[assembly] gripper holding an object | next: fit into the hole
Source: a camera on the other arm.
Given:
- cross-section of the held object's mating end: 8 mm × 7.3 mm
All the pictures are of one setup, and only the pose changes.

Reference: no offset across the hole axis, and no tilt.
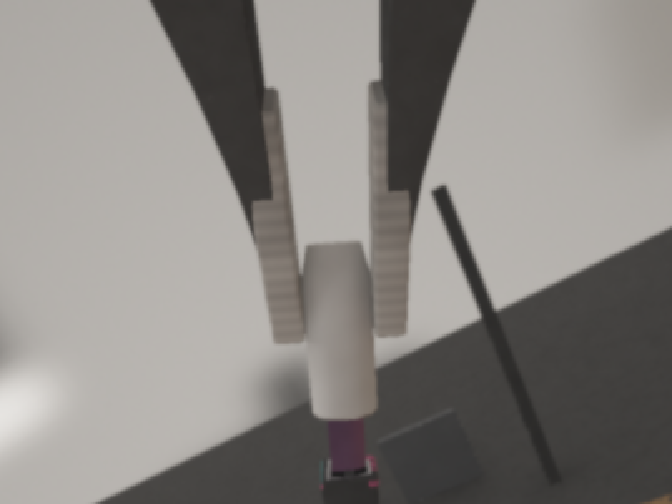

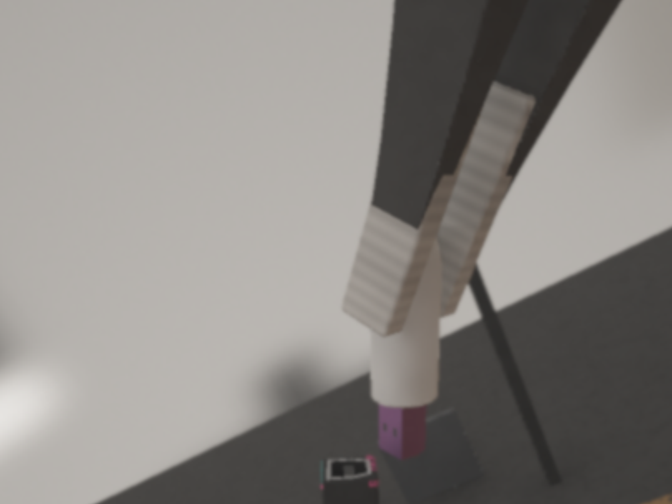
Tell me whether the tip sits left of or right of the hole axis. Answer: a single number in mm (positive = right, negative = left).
12.0
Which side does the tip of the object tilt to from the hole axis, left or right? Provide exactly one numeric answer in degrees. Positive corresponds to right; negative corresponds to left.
-1.6
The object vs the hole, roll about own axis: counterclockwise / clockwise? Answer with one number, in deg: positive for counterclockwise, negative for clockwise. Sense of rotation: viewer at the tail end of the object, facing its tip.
30.4
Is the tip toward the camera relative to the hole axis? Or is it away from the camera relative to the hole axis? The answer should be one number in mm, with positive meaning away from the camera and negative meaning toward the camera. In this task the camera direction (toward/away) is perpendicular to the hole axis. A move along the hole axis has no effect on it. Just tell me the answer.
2.6
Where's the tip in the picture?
(403, 450)
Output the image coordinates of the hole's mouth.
(348, 468)
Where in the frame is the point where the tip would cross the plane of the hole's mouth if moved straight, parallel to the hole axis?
(403, 460)
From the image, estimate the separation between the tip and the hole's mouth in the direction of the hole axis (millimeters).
2.5

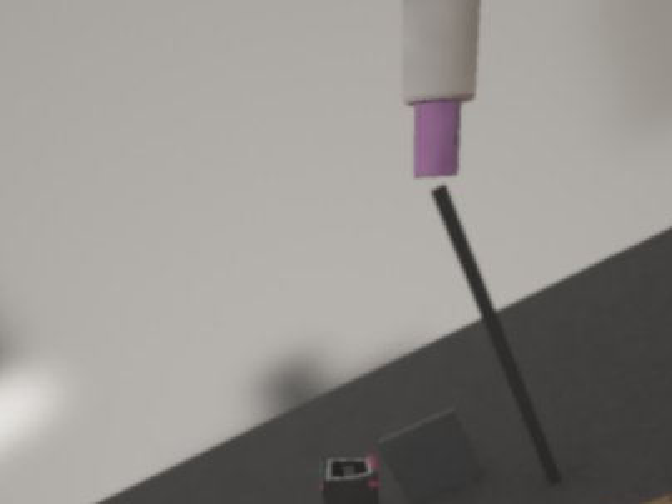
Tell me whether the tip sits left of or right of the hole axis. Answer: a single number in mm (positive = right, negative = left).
19.6
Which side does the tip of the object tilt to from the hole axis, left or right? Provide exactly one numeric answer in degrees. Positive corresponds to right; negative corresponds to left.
-1.1
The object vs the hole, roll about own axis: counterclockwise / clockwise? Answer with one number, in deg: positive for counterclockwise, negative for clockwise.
-21.5
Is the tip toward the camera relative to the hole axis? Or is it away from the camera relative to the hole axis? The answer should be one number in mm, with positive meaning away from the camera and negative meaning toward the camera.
13.7
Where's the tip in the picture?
(436, 176)
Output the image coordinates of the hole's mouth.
(348, 468)
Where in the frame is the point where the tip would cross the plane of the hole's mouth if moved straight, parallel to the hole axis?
(435, 441)
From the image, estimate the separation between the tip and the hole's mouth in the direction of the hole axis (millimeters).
55.0

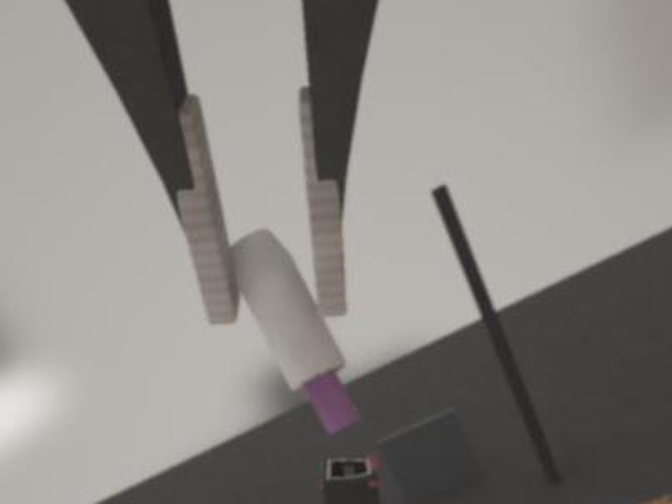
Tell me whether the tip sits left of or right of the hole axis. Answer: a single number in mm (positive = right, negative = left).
0.0
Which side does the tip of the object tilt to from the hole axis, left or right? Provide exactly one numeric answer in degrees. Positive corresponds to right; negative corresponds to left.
23.6
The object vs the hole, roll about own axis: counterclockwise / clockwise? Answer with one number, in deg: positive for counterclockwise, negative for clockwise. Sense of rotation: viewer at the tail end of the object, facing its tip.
2.1
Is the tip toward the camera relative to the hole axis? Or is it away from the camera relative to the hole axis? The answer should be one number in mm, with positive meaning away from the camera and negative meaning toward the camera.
4.4
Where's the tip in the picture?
(346, 428)
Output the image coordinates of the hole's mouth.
(348, 468)
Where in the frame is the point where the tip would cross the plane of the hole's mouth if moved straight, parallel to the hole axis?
(348, 460)
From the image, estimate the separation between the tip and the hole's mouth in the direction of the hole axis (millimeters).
7.6

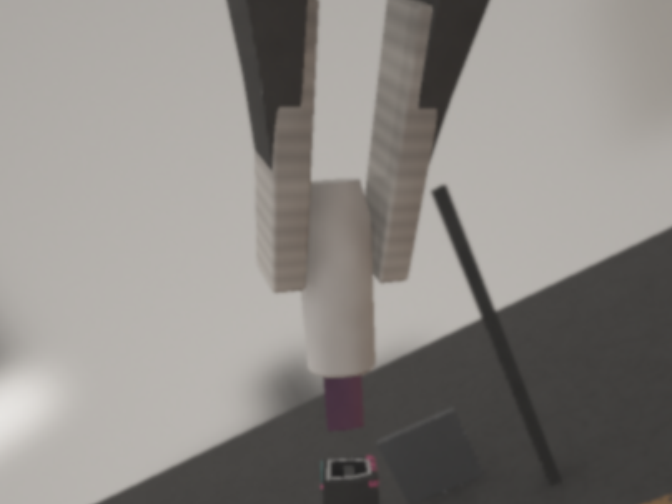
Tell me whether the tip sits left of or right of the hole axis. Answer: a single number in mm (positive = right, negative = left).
0.0
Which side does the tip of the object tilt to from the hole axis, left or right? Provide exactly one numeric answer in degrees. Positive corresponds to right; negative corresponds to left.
-0.1
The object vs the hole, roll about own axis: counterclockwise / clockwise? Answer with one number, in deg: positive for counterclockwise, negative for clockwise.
-1.1
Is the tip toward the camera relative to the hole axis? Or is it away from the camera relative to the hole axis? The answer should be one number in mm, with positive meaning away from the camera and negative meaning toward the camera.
-1.4
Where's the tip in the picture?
(345, 422)
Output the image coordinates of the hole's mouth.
(348, 468)
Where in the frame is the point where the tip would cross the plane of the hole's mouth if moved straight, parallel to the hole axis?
(349, 470)
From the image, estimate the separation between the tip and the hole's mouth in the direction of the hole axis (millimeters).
11.0
